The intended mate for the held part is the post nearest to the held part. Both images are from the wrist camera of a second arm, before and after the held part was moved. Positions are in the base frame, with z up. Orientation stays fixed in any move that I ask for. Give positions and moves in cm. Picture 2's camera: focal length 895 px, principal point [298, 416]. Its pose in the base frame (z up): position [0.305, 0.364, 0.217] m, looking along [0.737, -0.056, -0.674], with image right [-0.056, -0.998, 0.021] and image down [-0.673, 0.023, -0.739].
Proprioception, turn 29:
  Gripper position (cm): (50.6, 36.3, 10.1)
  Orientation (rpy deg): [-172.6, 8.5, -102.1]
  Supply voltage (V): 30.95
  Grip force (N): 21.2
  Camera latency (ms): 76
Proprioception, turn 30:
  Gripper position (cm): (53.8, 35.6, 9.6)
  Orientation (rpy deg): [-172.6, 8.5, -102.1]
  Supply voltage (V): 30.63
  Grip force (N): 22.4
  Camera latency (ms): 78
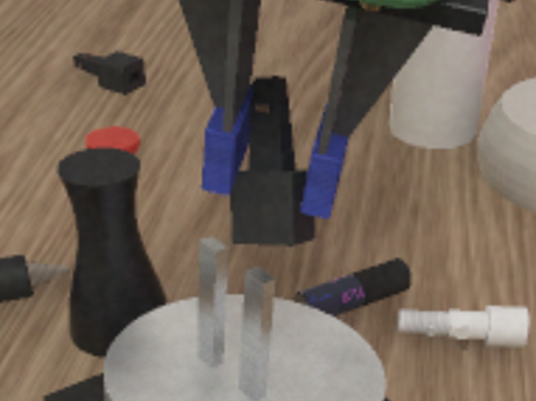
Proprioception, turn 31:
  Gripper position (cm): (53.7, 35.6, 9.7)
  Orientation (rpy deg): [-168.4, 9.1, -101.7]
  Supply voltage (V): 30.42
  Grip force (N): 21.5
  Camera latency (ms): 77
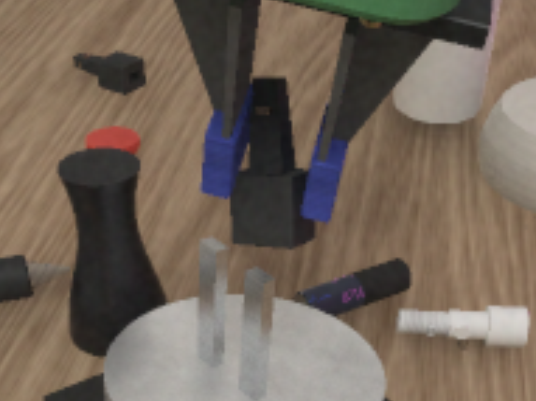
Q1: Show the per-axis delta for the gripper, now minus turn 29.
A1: (3.1, -0.7, -0.4)
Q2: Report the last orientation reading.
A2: [-168.4, 9.1, -101.7]
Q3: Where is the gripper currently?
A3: (53.7, 35.6, 9.7)
